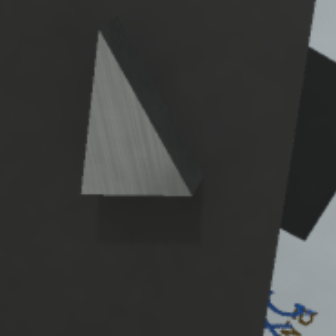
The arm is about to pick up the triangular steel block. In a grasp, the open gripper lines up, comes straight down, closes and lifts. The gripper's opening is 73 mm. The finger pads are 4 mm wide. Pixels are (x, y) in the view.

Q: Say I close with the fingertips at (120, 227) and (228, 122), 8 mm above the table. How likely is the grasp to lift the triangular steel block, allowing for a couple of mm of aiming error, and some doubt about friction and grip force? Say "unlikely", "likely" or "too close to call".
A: too close to call
